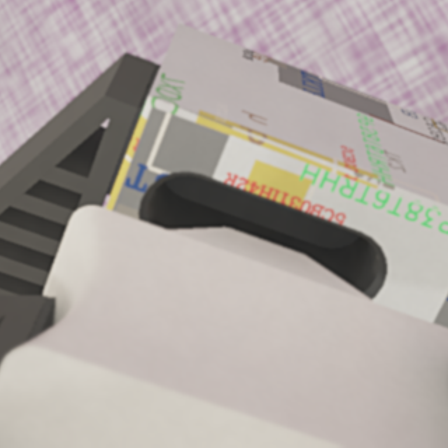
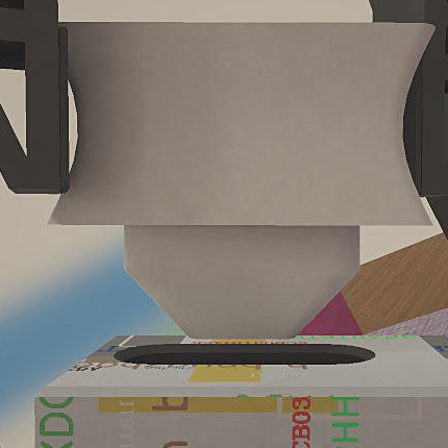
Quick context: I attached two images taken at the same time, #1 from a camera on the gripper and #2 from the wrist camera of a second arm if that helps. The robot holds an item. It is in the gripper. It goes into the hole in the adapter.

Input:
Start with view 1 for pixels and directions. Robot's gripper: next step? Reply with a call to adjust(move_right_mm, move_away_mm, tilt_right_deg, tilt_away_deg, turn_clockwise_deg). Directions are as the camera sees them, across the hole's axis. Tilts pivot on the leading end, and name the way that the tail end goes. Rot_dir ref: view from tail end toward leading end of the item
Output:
adjust(0.4, -0.3, 0, 0, 0)

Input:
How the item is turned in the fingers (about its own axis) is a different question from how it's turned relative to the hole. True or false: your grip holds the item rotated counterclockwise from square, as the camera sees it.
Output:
False

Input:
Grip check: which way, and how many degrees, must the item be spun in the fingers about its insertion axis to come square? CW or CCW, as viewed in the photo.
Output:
CCW 20°

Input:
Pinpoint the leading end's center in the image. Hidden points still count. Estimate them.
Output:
(260, 254)

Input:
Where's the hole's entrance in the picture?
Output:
(264, 243)

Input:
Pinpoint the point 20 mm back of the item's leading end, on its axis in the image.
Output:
(258, 361)

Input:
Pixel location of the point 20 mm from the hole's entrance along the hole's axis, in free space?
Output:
(262, 343)

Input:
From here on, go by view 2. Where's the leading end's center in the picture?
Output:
(242, 336)

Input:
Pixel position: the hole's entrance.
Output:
(245, 353)

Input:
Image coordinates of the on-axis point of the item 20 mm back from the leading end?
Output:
(242, 174)

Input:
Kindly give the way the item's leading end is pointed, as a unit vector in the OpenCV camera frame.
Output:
[0.00, 1.00, 0.04]

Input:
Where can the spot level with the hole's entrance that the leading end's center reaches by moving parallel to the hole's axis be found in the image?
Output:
(242, 354)

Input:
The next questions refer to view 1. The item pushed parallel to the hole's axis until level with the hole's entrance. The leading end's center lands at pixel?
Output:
(261, 245)

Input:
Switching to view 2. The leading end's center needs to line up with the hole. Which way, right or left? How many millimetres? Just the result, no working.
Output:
0.3 mm right

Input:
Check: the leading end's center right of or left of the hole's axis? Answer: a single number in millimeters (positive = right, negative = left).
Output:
-0.3
